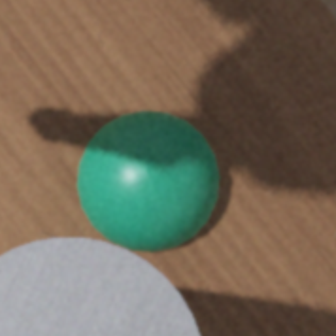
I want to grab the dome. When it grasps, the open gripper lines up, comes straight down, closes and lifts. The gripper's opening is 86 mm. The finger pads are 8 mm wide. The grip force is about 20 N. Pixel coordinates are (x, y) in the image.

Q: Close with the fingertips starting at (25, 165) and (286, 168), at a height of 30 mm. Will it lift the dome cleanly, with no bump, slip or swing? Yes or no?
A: No
